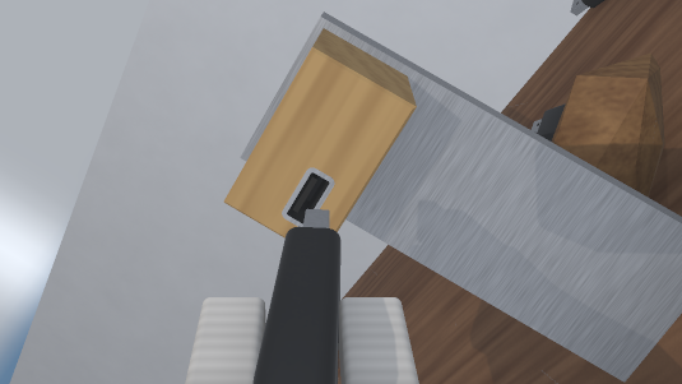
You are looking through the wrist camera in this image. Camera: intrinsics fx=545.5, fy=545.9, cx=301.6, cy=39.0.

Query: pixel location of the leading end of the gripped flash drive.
[317, 237]

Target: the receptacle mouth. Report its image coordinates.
[308, 198]

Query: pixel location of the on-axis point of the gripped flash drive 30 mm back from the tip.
[303, 354]

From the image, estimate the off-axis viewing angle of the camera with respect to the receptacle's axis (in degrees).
26°

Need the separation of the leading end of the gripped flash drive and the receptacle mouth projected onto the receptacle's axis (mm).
21.2 mm

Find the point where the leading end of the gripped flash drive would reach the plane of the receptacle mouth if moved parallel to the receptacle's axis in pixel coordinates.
[326, 190]

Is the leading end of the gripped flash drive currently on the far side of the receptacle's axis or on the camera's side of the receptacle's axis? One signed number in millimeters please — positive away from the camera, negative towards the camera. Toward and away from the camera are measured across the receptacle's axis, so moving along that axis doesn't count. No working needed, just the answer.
-3.0

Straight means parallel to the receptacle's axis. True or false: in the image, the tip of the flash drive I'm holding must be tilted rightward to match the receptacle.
True

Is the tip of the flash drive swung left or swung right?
It's swung left.

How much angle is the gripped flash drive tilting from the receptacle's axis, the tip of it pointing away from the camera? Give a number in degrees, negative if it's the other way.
-1

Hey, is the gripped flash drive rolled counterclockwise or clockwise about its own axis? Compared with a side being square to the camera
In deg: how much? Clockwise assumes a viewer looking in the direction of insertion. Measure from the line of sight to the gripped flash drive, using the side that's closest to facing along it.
counterclockwise, 6°

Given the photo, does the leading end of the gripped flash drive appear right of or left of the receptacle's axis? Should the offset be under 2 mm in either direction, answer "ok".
right

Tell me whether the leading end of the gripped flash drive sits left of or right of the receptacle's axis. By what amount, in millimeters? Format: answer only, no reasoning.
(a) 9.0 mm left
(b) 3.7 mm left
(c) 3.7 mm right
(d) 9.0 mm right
c

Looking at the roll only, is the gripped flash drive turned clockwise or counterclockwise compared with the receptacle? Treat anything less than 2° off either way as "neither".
counterclockwise

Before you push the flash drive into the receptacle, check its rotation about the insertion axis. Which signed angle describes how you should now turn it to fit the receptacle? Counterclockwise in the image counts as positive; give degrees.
-29°
